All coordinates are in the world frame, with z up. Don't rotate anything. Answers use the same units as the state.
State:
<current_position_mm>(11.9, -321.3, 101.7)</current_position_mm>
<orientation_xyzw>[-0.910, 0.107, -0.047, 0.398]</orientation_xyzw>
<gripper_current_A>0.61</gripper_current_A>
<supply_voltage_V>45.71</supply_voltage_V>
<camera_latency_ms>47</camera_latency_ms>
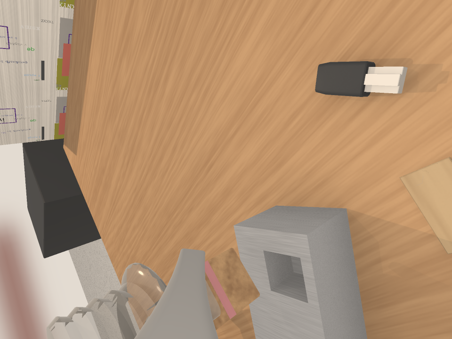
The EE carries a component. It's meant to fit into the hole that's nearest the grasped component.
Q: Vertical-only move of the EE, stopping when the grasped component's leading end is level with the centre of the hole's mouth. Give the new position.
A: (11.9, -321.3, 70.0)
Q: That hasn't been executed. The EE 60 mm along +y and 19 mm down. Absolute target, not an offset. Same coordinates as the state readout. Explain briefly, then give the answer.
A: Now at (11.9, -321.3, 101.7)
Move by (0.0, 60.0, -19.0)
x: 11.9 + 0.0 = 11.9
y: -321.3 + 60.0 = -261.3
z: 101.7 - 19.0 = 82.7
Answer: (11.9, -261.3, 82.7)
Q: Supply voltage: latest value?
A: 45.71 V
